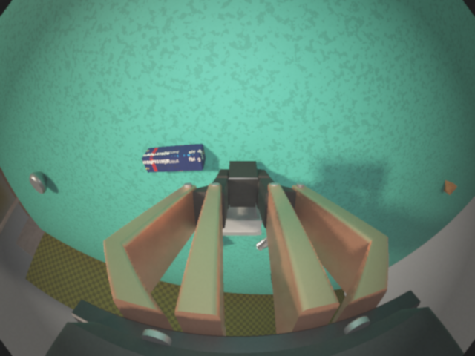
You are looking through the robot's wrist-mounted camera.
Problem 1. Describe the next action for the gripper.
It's lined up and straight, so guide it straight in.

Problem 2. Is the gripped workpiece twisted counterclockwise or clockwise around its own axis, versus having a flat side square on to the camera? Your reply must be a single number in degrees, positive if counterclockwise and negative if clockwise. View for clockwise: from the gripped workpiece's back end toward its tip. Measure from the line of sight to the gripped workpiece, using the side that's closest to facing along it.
2
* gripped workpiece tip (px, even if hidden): [242, 198]
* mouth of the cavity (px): [241, 204]
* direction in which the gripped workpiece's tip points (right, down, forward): [0.00, 0.74, 0.68]
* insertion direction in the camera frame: [0.00, 0.73, 0.68]
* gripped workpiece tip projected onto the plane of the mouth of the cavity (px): [242, 203]
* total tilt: 0°
